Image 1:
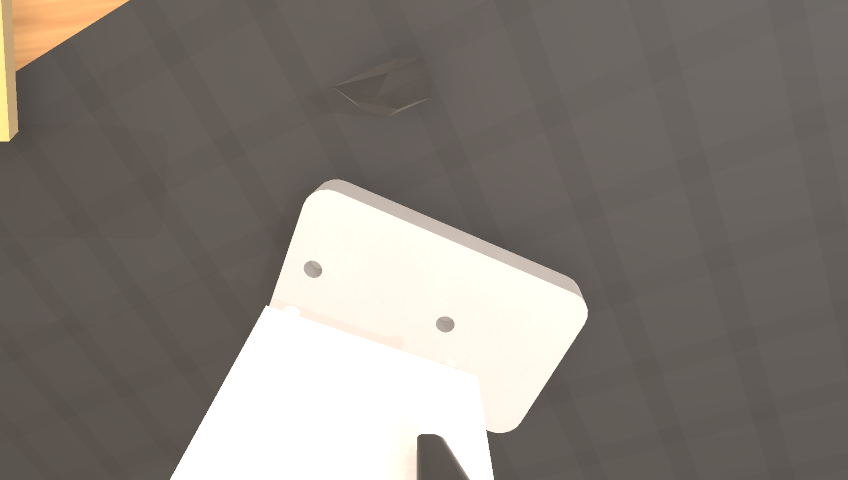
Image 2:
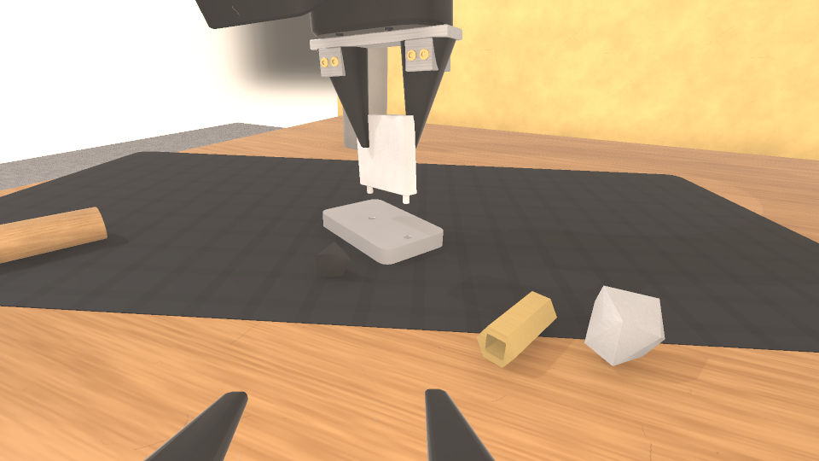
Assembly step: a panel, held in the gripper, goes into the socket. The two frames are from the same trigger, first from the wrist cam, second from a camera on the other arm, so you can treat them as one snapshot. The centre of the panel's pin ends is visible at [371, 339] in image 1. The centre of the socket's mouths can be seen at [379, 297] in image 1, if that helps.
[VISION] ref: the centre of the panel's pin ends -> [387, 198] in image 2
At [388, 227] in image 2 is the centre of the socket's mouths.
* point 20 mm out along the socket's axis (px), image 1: [366, 333]
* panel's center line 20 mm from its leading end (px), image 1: [363, 392]
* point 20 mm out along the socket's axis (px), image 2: [389, 201]
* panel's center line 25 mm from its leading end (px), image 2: [385, 163]
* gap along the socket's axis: 22 mm
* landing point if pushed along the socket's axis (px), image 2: [386, 226]
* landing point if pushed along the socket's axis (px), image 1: [385, 298]
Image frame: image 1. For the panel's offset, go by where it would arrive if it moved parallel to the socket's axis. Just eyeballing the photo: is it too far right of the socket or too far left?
It's too far right.
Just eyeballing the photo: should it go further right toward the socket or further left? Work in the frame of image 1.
It should go further left.
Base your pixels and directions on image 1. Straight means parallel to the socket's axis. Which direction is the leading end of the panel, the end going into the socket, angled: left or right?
left
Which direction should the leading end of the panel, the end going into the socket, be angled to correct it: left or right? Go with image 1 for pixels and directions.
right
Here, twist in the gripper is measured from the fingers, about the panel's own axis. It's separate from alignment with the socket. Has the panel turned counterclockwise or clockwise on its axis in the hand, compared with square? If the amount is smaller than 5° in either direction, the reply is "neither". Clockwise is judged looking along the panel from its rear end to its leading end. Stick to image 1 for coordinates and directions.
clockwise
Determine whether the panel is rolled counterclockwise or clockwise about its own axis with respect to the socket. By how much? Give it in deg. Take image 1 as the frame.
0.2° counterclockwise
